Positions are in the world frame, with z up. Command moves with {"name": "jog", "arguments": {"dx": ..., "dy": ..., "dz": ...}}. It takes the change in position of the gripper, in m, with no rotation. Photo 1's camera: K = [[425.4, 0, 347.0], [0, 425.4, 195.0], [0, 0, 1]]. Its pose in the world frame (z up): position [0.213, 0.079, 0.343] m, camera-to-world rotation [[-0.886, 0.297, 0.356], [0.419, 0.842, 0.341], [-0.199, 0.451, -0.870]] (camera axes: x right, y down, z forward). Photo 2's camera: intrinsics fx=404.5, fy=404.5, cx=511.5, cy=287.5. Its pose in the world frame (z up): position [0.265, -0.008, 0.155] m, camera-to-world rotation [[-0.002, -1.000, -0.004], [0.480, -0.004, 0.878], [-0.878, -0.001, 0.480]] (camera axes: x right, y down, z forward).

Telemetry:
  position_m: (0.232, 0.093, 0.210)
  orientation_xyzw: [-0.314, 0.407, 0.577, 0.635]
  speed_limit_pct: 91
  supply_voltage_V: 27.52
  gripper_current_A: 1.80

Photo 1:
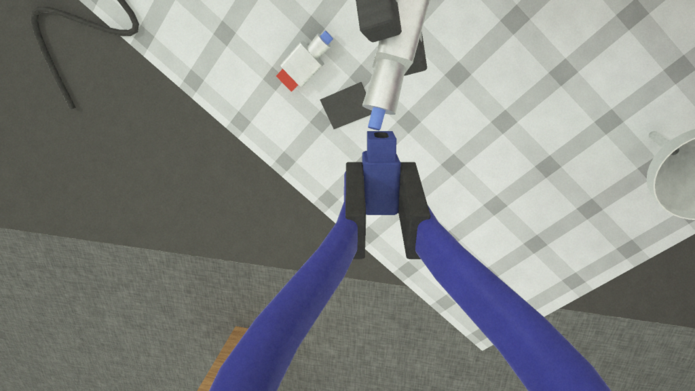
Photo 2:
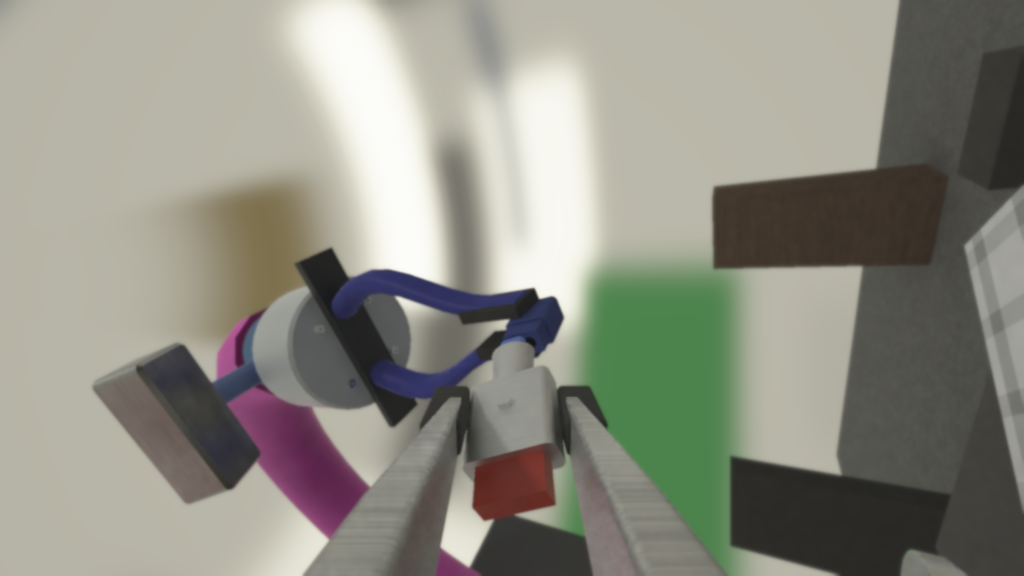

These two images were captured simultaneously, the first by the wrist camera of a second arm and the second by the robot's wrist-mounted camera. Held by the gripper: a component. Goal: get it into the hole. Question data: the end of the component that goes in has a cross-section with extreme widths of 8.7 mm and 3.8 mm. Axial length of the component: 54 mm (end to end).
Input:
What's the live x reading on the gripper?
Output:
0.232
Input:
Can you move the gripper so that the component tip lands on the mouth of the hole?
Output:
{"name": "jog", "arguments": {"dx": -0.001, "dy": 0.003, "dz": -0.002}}
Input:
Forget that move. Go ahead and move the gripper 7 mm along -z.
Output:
{"name": "jog", "arguments": {"dx": 0.000, "dy": 0.000, "dz": -0.007}}
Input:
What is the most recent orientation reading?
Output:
[-0.314, 0.407, 0.577, 0.635]
